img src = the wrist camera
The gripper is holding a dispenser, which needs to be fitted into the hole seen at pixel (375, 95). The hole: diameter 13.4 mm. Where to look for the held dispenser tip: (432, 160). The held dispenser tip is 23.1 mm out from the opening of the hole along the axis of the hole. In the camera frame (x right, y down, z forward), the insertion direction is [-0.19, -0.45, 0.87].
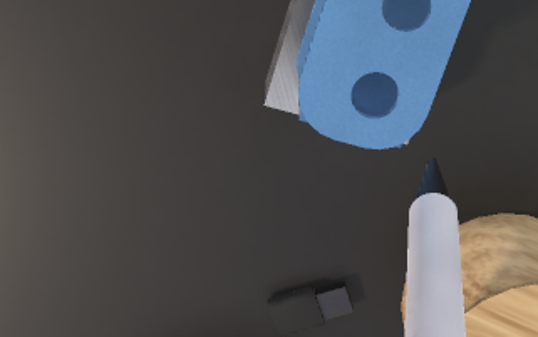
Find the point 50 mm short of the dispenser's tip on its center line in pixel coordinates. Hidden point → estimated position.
(434, 263)
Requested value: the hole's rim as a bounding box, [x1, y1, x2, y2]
[351, 72, 399, 118]
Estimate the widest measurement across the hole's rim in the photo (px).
49 px
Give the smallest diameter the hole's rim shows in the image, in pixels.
46 px
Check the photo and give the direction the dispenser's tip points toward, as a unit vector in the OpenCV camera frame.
[-0.03, -0.50, 0.87]
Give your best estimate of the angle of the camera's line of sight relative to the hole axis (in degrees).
18°
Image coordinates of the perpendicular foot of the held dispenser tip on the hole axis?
(384, 122)
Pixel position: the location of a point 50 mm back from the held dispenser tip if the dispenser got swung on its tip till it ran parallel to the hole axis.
(472, 251)
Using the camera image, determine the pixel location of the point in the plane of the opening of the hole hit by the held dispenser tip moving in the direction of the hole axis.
(419, 130)
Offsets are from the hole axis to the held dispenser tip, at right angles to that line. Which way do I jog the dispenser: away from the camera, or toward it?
toward
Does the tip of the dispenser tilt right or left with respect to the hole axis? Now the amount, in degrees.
Right, 10°
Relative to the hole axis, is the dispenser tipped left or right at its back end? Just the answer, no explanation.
Left
